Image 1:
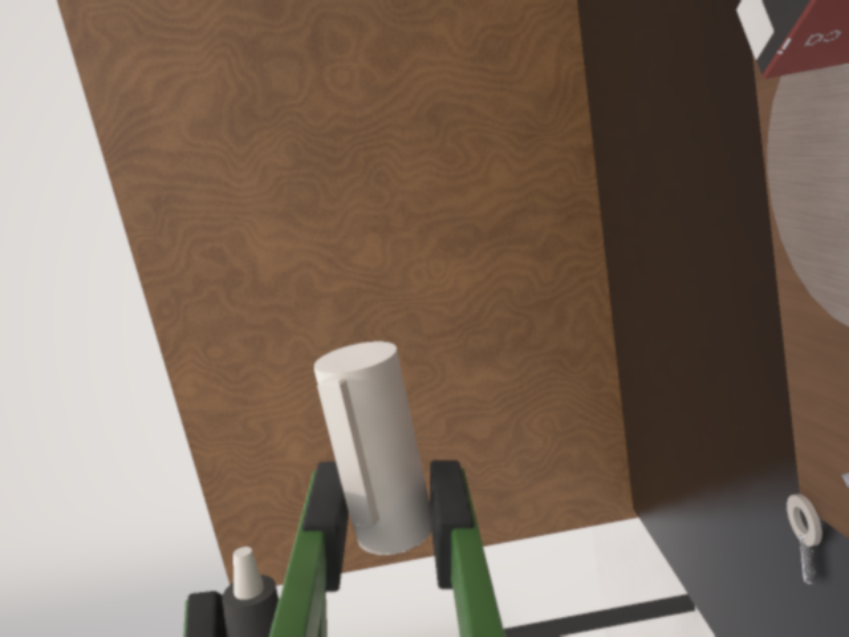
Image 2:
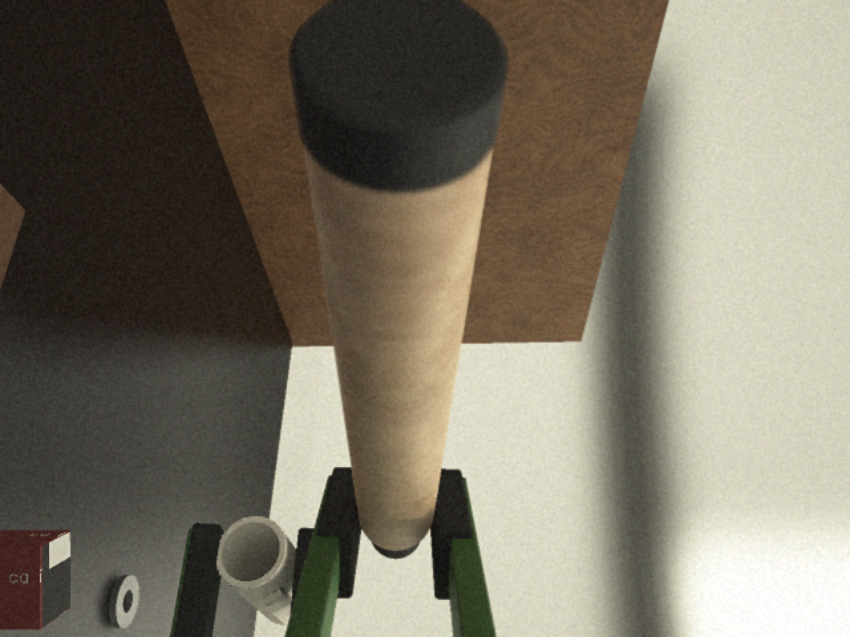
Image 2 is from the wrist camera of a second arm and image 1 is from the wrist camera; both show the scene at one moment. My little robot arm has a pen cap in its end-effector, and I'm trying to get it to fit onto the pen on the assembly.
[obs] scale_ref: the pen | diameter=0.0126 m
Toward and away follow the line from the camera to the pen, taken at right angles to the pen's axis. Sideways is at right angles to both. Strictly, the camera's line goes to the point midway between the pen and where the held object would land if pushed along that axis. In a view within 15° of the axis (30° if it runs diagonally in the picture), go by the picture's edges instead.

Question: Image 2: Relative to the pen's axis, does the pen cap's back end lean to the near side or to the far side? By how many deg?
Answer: 4° to the near side
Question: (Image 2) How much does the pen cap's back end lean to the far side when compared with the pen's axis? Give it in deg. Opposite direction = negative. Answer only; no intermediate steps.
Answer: -4
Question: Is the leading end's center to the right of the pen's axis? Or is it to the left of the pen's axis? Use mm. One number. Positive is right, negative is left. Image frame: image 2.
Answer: -31.1
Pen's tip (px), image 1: [242, 551]
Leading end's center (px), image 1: [396, 531]
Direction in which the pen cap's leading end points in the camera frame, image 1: [0.19, 0.94, 0.27]
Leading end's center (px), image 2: [250, 551]
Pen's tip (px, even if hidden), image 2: [395, 543]
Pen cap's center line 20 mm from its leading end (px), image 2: [271, 574]
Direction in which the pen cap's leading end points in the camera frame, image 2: [-0.06, -0.56, -0.83]
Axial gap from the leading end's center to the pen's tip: 1.7 mm
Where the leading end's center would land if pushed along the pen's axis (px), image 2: [249, 549]
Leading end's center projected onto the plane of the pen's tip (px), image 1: [396, 538]
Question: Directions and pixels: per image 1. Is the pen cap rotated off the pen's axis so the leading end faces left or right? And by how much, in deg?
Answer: 6° right
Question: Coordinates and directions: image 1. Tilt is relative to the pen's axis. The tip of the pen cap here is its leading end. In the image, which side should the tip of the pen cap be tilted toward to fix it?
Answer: Left
